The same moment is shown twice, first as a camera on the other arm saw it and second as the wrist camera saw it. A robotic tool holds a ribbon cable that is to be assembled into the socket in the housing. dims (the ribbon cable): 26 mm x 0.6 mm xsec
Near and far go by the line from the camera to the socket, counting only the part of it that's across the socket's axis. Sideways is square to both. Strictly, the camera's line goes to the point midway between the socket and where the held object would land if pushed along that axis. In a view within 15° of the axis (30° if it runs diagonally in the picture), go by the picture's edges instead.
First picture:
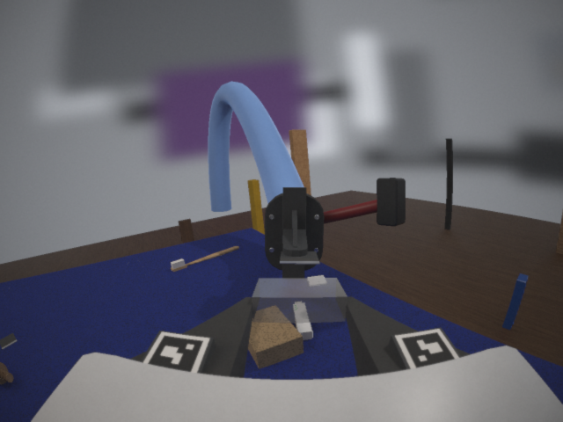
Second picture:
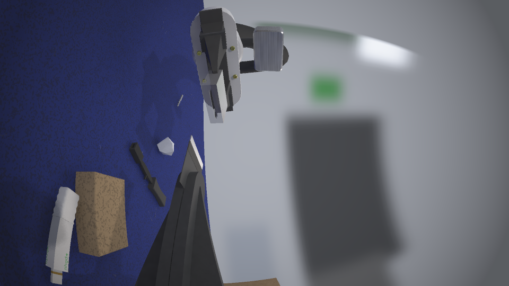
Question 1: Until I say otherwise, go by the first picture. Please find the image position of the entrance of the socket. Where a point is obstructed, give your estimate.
(297, 289)

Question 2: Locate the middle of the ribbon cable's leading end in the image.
(299, 263)

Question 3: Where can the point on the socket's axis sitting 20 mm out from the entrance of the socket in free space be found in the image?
(296, 276)

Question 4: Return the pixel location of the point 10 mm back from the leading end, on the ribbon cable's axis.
(299, 259)

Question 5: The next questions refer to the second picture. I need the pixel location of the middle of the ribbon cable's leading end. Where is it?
(197, 151)

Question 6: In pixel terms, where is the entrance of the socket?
(213, 105)

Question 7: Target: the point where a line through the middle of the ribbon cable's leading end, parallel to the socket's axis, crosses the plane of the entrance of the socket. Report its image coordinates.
(212, 102)

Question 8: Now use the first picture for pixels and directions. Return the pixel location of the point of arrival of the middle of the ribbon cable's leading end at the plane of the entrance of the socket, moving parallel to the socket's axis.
(303, 288)

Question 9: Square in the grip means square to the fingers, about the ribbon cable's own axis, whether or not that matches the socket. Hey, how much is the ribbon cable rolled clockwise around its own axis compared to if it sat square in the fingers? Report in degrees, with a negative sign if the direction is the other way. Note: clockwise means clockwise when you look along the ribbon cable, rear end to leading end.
0

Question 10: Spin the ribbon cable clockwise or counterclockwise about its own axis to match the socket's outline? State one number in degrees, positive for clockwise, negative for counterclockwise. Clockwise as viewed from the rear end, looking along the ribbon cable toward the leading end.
0

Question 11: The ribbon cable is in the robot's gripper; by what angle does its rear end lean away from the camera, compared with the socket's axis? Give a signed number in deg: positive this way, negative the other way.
-3

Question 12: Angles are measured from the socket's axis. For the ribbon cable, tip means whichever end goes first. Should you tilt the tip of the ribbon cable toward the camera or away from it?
toward

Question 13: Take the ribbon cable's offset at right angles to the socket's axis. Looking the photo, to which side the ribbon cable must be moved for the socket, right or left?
Left

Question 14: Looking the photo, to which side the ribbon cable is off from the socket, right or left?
Right
